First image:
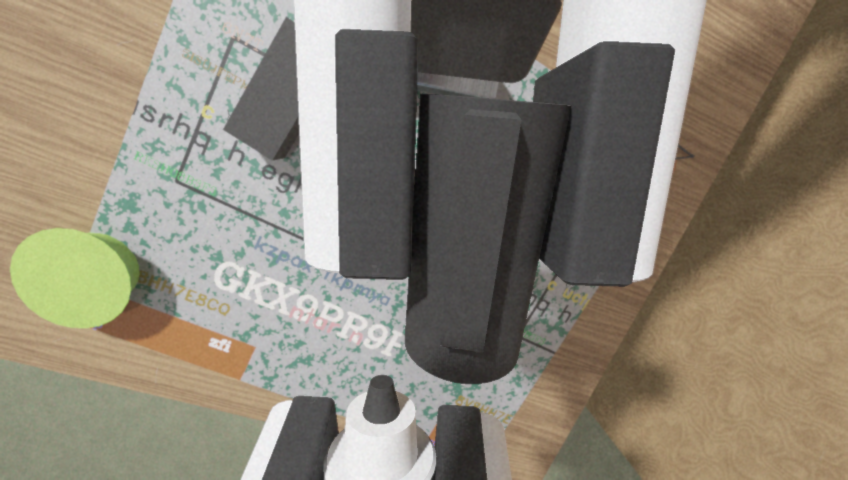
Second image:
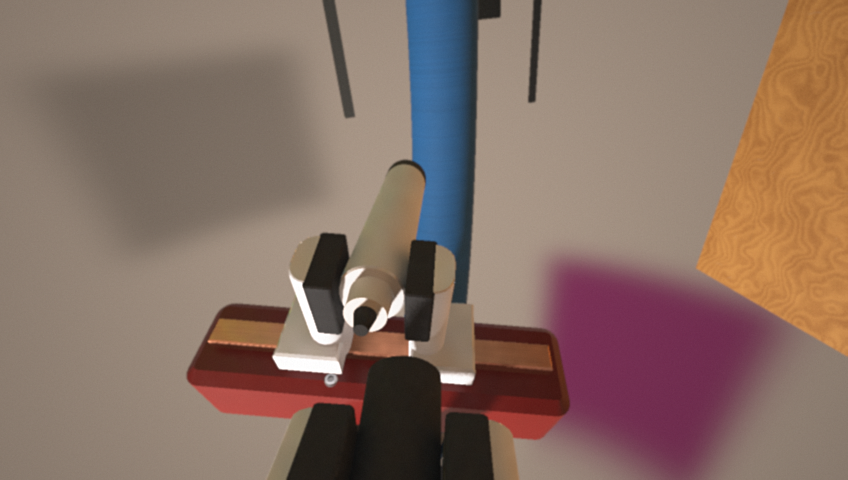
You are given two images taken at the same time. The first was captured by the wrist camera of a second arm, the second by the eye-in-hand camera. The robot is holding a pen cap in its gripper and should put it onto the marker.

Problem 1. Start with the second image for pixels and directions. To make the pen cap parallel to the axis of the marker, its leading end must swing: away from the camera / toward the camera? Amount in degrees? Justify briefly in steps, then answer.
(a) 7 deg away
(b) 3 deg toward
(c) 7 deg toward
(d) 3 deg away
Leading end at (404, 376)
20 mm back along its center line: (397, 467)
If it were straight, that would be at (393, 460)
The difference has a component of 7.5 px away from the camera
At about 2.85 px/mm, that's 7.5 / 2.85 = 2.6 mm
Its back end leans asin(2.6 / 20) = 7° that way, so its leading end points toward the camera
Final answer: a

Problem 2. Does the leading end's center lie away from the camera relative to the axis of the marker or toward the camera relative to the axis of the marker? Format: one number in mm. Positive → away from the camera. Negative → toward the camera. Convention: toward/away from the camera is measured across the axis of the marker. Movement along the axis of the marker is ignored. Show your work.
The second image: leading end at (404, 376), marker at (360, 330)
The first image: leading end at (460, 344), marker at (381, 381)
Let g be the gap along the axis, d the offset away from the second image's camera, and s the offset to the right in the second image
s ≈ 13.3 mm
In the second image it looks 7.6 mm out along the axis: 0.71 g + 0.7 d - 0.06 s = 7.6
In the first image it looks 5.2 mm out along the axis: 0.82 g - 0.55 d - 0.16 s = 5.2
Solving: g = 10.1 mm, d = 1.7 mm
Final answer: +1.7

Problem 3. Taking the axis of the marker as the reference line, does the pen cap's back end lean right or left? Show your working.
Leading end at (404, 376)
20 mm back along its center line: (397, 467)
If it were straight, that would be at (393, 460)
The difference has a component of 6.0 px right
At about 5.05 px/mm, that's 6.0 / 5.05 = 1.2 mm
Its back end leans asin(1.2 / 20) = 3° that way, so its leading end points left
Final answer: Right
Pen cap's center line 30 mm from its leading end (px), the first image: (486, 150)
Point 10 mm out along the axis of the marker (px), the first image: (382, 329)
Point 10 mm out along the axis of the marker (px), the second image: (351, 360)
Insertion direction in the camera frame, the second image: [0.07, -0.50, 0.87]
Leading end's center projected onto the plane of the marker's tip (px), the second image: (408, 345)
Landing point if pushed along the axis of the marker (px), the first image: (456, 399)
